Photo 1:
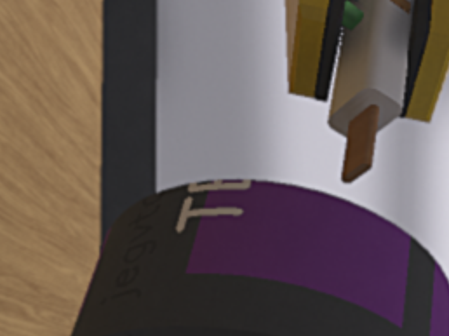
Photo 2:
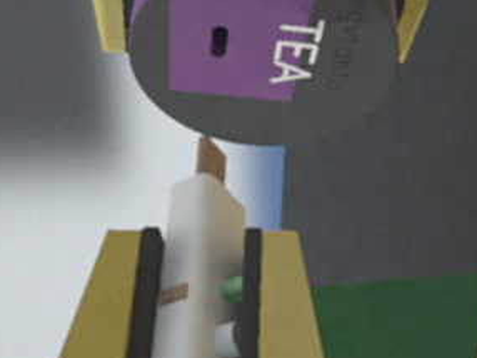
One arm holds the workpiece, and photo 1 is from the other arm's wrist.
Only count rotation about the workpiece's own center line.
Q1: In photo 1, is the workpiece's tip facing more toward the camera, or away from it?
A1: Toward
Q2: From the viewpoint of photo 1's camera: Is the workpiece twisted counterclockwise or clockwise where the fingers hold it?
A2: Clockwise
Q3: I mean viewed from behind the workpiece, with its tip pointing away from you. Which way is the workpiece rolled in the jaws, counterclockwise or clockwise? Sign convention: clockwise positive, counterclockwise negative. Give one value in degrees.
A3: -29
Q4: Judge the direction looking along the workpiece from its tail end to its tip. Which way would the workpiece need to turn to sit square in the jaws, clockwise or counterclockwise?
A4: Clockwise
